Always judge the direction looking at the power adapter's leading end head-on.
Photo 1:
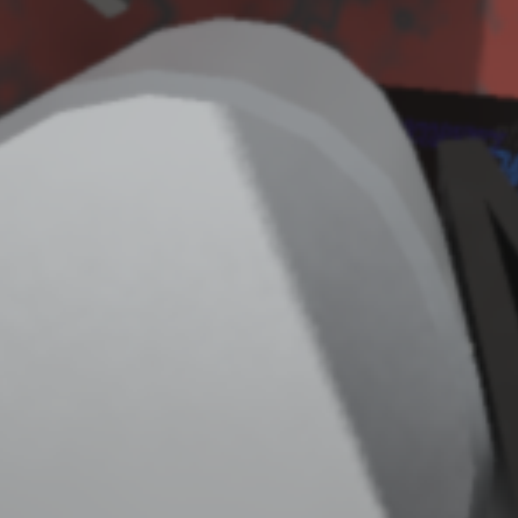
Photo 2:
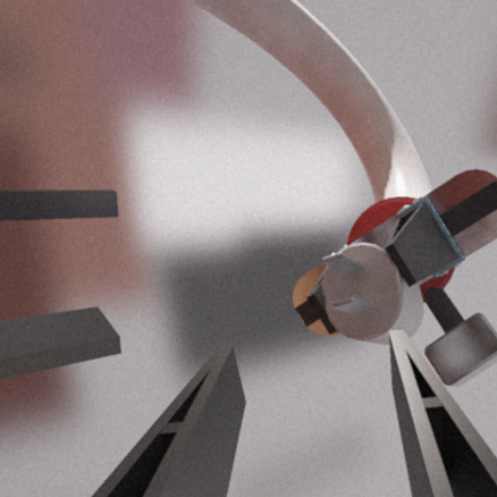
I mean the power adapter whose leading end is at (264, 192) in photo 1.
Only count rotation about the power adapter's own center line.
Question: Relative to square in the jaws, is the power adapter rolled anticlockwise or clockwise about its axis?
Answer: clockwise

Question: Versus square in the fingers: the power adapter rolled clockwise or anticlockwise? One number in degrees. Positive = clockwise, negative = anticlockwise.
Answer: 14.9

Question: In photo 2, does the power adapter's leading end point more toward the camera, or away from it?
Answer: toward
